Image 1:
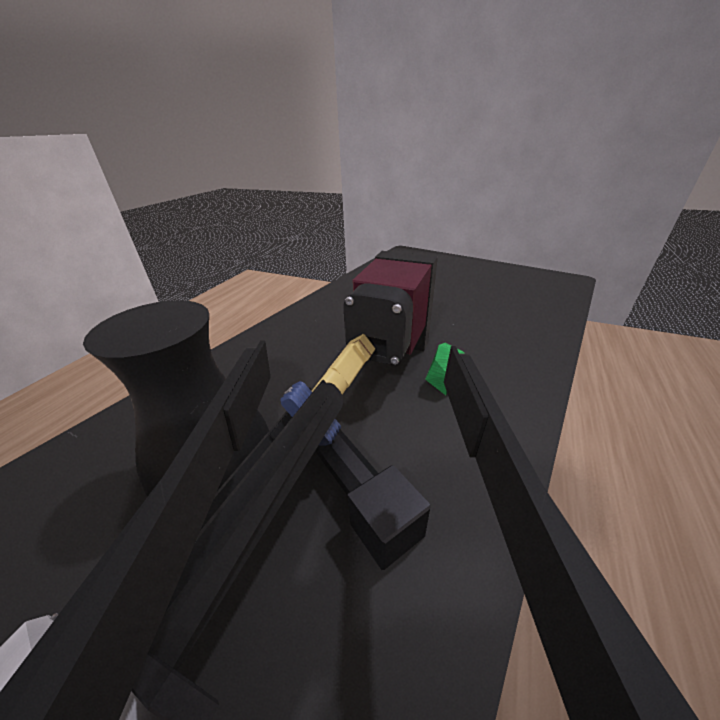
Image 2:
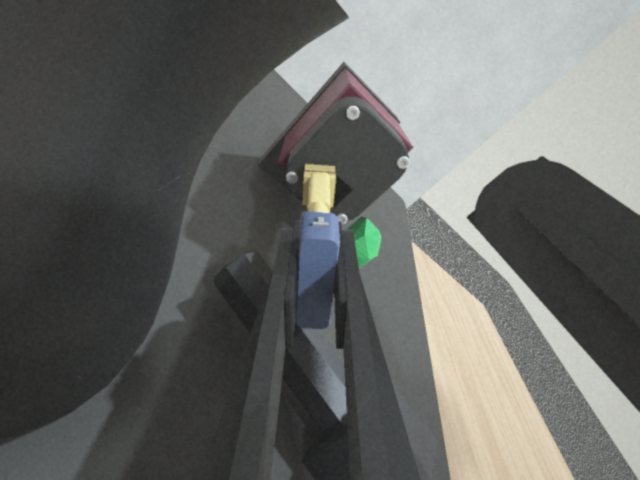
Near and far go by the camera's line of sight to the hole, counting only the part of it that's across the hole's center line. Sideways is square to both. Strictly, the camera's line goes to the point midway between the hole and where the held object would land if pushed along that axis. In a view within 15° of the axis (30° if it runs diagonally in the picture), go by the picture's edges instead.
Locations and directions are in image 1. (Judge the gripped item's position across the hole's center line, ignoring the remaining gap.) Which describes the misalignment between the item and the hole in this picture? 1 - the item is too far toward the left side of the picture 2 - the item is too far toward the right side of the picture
1

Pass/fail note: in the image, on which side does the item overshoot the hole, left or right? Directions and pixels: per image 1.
Left
